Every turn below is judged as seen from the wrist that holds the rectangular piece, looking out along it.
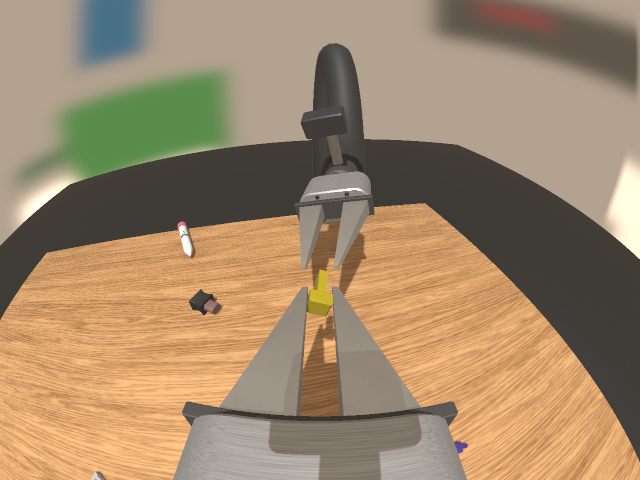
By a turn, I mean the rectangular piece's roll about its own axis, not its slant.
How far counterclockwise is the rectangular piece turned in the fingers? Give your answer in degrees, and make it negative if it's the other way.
-16
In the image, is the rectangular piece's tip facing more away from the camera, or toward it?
Away
